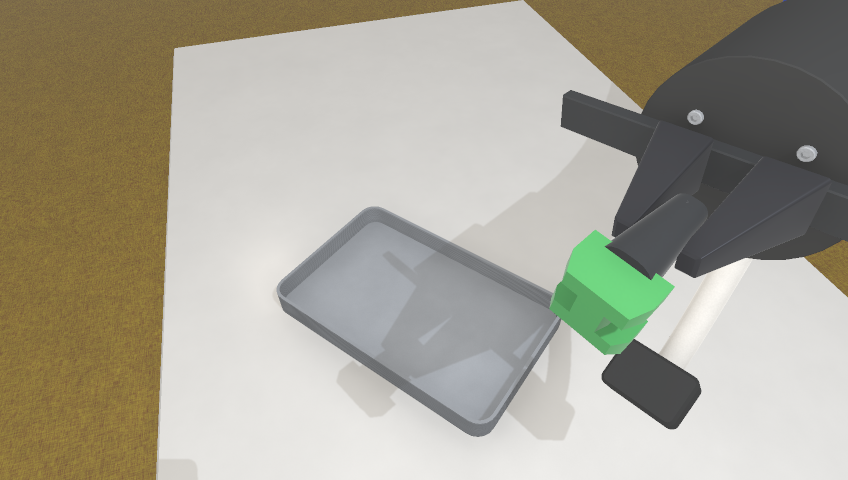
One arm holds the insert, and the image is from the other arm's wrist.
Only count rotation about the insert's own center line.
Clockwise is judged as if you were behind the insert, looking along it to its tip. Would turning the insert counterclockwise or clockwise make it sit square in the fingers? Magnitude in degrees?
clockwise, 13°
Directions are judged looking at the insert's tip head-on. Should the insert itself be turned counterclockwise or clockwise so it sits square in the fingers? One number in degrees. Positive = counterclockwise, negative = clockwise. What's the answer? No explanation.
13
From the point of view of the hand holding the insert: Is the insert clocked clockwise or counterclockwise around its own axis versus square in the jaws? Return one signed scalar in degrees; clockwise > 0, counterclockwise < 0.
-13
